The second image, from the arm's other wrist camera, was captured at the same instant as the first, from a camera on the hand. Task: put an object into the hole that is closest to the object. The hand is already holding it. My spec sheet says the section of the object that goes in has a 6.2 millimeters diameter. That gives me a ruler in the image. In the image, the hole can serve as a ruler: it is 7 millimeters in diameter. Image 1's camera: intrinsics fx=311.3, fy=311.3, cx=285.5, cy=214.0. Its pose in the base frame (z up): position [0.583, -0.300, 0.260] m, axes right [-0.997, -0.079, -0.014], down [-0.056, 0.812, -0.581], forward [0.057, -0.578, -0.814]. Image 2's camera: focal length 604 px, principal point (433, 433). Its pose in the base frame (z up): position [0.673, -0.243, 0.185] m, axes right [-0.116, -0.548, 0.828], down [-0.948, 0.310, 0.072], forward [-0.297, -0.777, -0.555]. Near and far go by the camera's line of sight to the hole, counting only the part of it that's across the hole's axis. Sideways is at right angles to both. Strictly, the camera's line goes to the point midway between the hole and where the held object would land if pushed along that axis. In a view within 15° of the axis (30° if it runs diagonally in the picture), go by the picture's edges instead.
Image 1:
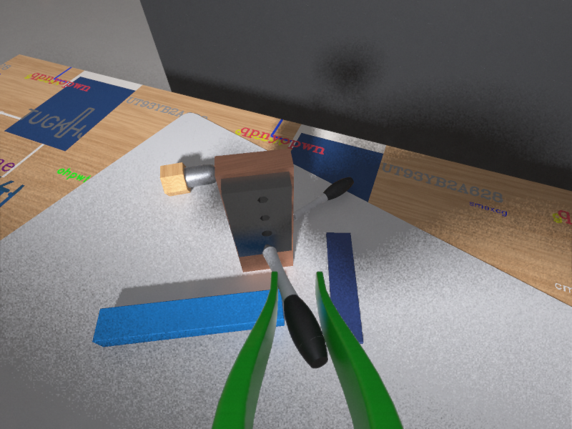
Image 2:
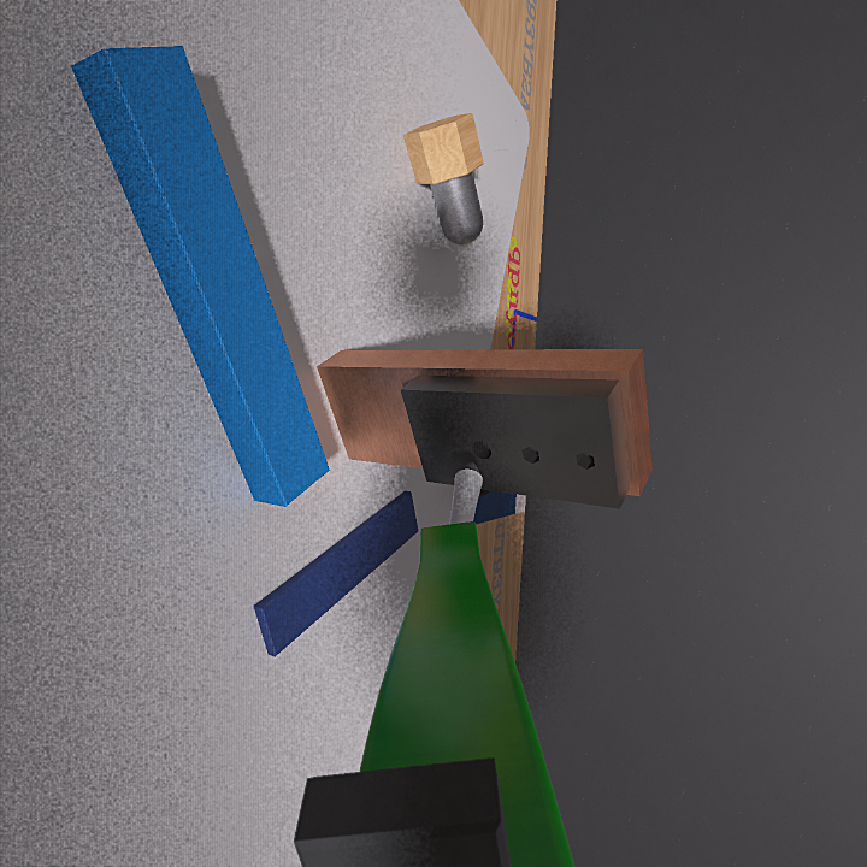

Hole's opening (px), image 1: (266, 233)
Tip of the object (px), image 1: (266, 246)
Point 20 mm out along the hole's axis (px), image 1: (270, 260)
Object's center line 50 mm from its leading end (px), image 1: (294, 307)
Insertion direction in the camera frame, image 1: [-0.14, -0.81, 0.58]
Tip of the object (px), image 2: (471, 465)
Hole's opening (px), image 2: (481, 450)
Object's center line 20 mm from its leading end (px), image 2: (462, 513)
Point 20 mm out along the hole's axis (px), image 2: (452, 483)
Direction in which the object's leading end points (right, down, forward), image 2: [0.17, -0.67, 0.72]
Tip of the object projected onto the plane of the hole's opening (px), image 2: (486, 448)
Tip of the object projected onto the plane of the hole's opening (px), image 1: (265, 232)
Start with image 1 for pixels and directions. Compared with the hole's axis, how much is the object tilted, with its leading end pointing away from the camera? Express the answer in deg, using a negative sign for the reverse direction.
18
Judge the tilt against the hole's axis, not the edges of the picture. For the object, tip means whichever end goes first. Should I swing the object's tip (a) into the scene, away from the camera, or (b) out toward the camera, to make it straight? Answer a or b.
b
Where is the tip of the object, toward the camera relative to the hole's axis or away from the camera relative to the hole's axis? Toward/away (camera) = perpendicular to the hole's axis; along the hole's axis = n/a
Toward
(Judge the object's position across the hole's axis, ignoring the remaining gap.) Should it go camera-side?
No.
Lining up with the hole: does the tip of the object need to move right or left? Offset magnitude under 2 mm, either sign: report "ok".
ok
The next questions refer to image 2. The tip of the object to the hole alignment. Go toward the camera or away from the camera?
Away
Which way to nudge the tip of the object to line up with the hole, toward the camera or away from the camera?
Away
